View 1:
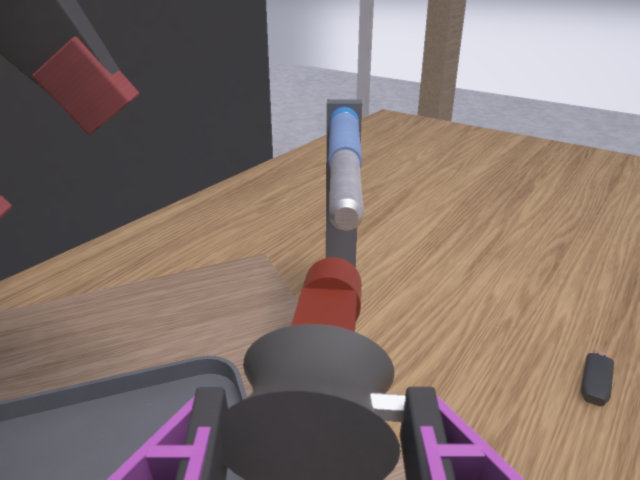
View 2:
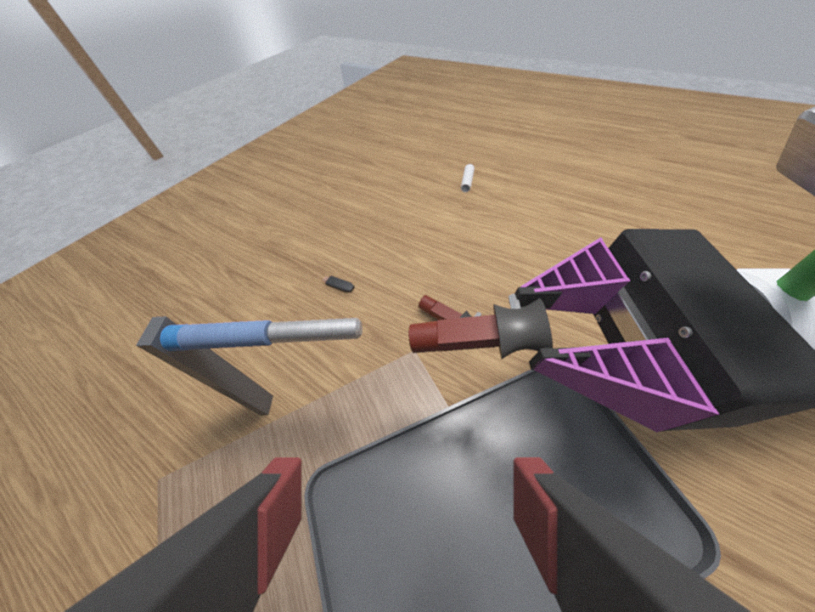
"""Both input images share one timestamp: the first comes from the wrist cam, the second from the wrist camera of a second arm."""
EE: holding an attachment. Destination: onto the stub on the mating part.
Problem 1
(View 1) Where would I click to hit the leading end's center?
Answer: (333, 283)
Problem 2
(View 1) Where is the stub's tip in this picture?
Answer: (346, 217)
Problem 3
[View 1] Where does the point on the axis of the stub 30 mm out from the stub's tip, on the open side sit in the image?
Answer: (347, 264)
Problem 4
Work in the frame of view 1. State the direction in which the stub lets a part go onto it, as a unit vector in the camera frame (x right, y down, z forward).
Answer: [0.03, -0.49, 0.87]
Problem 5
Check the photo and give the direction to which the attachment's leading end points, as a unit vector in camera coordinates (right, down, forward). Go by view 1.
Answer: [0.09, -0.31, 0.95]
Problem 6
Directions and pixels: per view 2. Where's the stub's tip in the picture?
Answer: (361, 328)
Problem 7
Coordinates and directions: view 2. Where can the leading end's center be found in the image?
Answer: (412, 338)
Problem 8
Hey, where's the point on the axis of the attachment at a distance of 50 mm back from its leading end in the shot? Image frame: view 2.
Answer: (502, 330)
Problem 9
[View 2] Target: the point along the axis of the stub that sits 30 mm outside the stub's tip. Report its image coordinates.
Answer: (413, 325)
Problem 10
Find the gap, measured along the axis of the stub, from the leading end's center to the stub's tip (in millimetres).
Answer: 28 mm
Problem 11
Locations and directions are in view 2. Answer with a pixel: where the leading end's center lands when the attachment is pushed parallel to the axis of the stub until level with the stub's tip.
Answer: (363, 341)
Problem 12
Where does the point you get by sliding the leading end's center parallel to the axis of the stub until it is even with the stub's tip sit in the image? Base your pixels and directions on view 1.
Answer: (334, 237)
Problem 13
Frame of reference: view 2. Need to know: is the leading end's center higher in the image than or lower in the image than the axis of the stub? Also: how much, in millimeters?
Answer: Lower, 7 mm
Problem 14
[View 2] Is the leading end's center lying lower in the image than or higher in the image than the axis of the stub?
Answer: Lower
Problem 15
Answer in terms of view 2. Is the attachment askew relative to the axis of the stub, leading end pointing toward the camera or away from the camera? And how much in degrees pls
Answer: Away, 11°
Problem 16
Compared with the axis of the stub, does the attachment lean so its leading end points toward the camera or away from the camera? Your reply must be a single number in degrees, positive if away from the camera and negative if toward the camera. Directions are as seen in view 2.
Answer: +11
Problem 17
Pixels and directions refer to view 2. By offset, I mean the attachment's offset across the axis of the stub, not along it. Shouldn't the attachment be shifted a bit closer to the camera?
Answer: Yes
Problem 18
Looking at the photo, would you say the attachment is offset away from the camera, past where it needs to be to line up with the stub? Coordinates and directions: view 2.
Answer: Yes
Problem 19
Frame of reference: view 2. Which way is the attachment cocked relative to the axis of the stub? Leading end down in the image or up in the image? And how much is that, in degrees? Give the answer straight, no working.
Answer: Down, 3°
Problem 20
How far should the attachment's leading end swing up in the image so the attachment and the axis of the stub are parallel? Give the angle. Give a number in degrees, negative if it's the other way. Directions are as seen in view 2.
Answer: +3
